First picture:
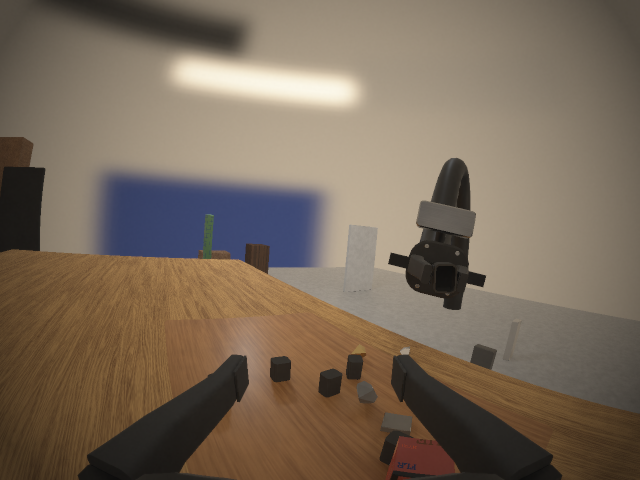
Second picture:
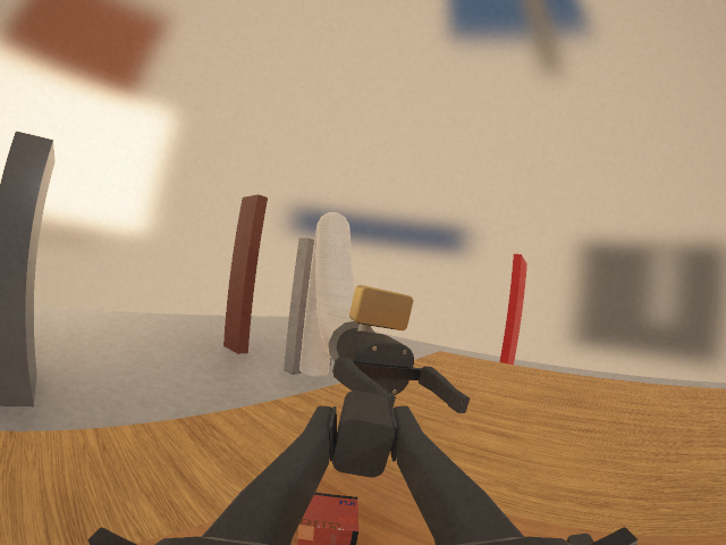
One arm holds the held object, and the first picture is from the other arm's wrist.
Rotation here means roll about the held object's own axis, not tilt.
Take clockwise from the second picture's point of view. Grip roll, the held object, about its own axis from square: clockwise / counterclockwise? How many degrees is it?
12° clockwise

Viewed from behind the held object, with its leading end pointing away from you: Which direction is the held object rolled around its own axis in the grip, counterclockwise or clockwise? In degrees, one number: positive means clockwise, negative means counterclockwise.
12

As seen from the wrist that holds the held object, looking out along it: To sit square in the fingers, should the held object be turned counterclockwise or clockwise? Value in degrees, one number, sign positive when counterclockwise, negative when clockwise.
12
